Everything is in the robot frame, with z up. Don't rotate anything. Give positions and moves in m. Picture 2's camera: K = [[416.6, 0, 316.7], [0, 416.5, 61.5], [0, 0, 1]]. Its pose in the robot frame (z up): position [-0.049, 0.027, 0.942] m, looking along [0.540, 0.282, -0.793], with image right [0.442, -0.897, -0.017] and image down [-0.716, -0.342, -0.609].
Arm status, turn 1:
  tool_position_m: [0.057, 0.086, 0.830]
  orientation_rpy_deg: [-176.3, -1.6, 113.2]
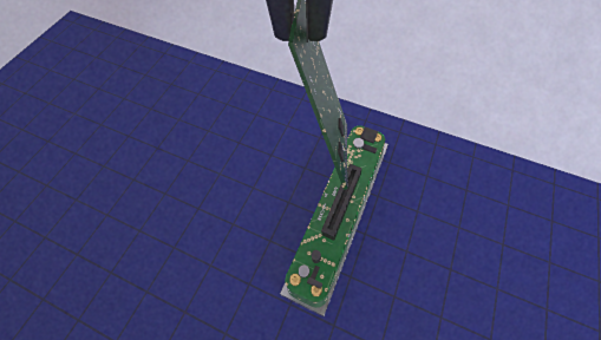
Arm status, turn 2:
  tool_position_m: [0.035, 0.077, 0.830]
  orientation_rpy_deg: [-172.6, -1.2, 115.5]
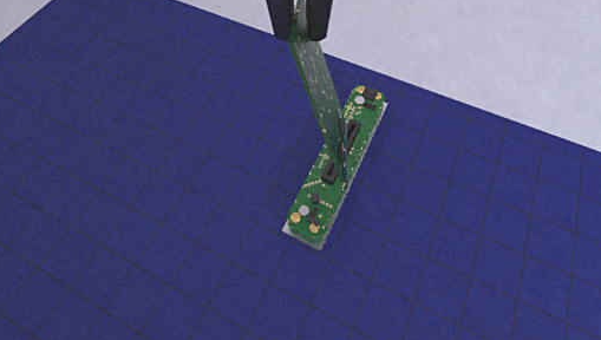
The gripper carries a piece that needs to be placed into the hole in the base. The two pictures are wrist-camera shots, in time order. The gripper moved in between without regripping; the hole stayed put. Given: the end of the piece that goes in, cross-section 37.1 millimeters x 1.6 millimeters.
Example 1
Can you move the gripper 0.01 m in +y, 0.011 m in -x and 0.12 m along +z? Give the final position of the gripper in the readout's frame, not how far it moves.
[0.024, 0.087, 0.950]

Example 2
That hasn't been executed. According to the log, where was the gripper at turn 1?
[0.057, 0.086, 0.830]
